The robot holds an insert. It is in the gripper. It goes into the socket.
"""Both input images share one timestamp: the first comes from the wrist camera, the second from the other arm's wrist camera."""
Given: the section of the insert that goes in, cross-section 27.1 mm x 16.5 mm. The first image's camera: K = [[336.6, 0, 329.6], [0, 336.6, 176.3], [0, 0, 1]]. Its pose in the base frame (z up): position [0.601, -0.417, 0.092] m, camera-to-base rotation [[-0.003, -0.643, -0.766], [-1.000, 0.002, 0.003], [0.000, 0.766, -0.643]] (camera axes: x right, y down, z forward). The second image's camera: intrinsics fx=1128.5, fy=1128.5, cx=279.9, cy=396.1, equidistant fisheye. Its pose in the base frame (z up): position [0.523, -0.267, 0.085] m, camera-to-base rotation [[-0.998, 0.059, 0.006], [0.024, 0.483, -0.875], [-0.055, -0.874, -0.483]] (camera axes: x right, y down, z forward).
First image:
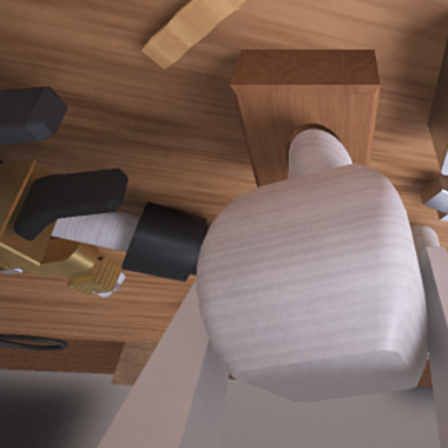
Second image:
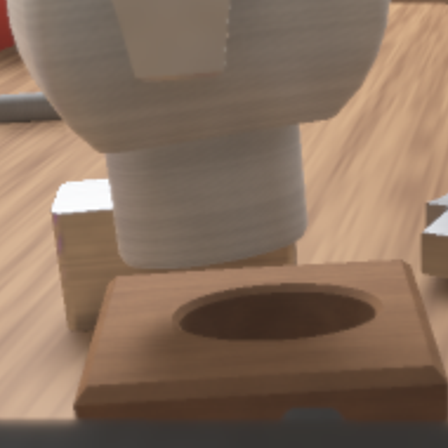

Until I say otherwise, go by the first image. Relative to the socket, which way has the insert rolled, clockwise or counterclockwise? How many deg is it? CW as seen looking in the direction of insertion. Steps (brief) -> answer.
Across its tip, its midline runs from [295, 169] to [348, 156]
Matched to the socket, that would run from [294, 164] to [349, 161]
So it's rolled about 17° counterclockwise
=> 17° counterclockwise
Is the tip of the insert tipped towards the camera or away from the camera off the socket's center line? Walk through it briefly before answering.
If it were straight, the insert would be seen about 48° from end-on
It's seen about 46° from end-on
Its rear end leans 48 - 46 = 2° towards the camera, so its tip points away from the camera
=> away
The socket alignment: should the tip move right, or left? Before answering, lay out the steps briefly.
Tip at [321, 163], socket at [313, 158]
Gap along the axis ≈ 9.2 mm
Pushed straight in, it lands at [322, 140]
Its miss has a component of 7.8 px right
Scale that way ≈ 3.25 px/mm
Offset = 7.8 / 3.25 = 2.4 mm
=> left
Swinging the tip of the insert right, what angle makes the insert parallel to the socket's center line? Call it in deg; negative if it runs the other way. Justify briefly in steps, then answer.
Tip at [321, 163]
50 mm back along its center line: [334, 359]
If it were straight, that would be at [317, 362]
The difference has a component of 16.9 px right
At about 5.44 px/mm, that's 16.9 / 5.44 = 3.1 mm
Its rear end leans asin(3.1 / 50) = 4° that way, so its tip points left
=> 4
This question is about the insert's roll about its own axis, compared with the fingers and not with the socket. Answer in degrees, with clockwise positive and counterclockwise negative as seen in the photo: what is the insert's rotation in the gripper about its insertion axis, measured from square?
-17°
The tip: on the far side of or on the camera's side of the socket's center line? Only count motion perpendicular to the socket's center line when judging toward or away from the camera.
camera's side
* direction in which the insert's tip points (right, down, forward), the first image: [-0.06, -0.74, 0.67]
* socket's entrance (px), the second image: [277, 310]
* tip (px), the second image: [215, 245]
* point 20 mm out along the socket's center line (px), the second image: [268, 175]
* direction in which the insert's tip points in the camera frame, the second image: [0.09, 0.90, 0.43]
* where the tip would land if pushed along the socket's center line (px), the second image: [220, 305]
